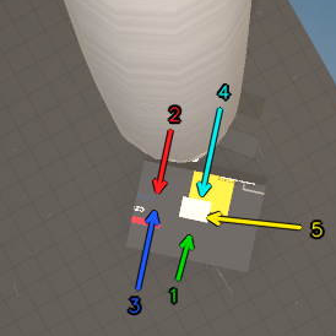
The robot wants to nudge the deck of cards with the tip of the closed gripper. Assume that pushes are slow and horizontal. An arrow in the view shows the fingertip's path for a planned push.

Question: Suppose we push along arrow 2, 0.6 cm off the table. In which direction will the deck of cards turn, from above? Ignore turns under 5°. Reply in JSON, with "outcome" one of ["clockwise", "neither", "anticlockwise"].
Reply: {"outcome": "anticlockwise"}
